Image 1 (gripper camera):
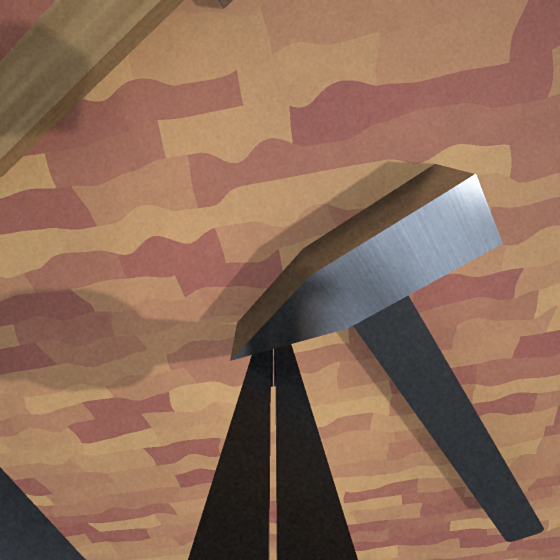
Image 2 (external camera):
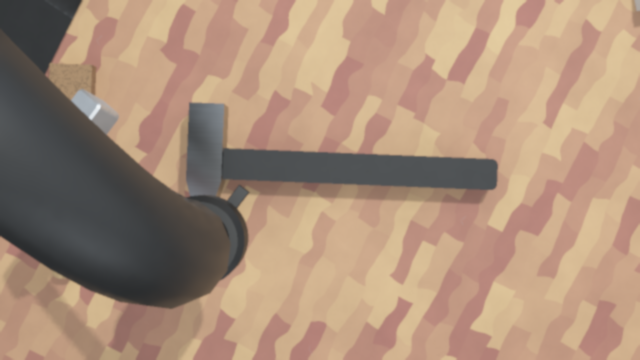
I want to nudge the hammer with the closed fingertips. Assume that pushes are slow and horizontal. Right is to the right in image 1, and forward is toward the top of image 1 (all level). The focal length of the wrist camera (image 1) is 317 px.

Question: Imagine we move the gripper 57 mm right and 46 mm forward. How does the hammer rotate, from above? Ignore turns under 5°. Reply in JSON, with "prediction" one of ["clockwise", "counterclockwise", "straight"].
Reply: {"prediction": "straight"}

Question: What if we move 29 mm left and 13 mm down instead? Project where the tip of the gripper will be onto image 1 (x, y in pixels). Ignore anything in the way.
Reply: (218, 338)

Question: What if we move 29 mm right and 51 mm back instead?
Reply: (325, 423)

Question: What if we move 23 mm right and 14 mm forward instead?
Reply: (321, 328)

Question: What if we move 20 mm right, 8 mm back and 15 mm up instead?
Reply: (316, 387)
